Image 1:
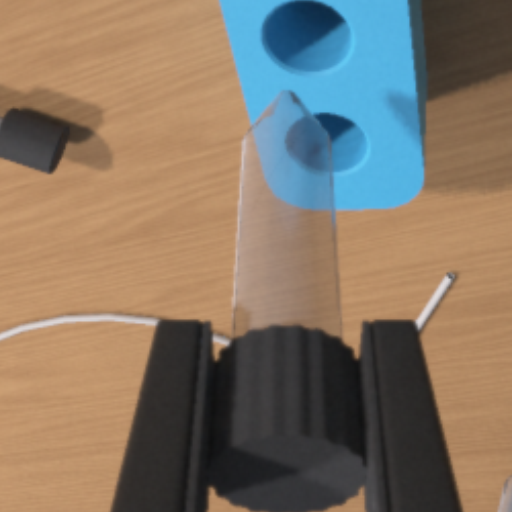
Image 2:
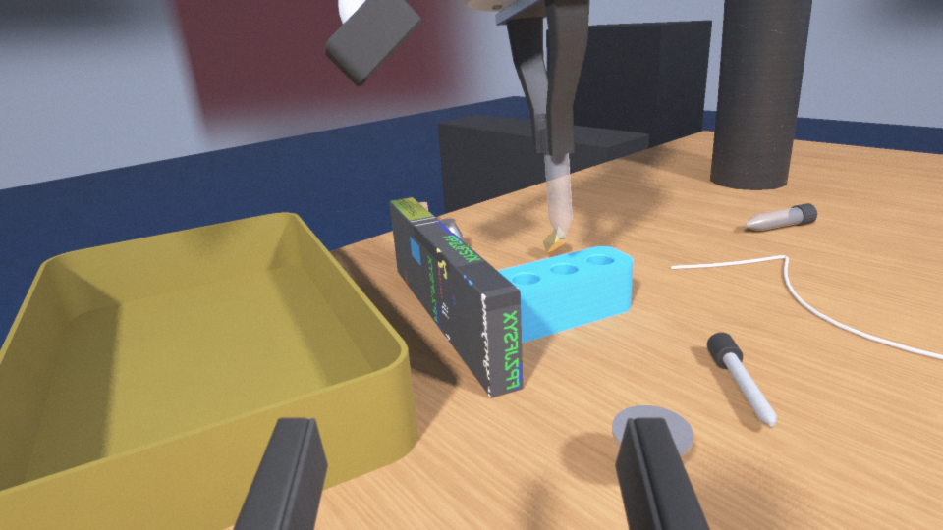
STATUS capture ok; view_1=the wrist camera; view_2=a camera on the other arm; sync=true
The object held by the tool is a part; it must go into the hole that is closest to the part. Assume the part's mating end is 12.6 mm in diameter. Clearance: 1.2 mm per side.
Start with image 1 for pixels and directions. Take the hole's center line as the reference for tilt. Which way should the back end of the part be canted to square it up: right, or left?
It should be canted left.

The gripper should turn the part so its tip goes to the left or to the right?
So the tip goes to the right.
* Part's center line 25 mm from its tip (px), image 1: (286, 218)
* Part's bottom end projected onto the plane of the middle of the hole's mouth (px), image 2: (561, 269)

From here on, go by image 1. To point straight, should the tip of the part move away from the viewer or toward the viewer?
toward
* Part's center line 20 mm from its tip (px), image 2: (559, 202)
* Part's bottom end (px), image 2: (562, 238)
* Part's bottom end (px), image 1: (286, 98)
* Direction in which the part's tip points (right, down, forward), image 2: [0.10, 0.96, 0.26]
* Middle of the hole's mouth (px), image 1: (307, 39)

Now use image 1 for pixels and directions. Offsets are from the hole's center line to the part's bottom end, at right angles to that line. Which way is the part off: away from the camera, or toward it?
toward
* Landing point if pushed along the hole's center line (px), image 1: (303, 31)
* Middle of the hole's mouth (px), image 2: (563, 268)
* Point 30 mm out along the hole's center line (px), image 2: (564, 217)
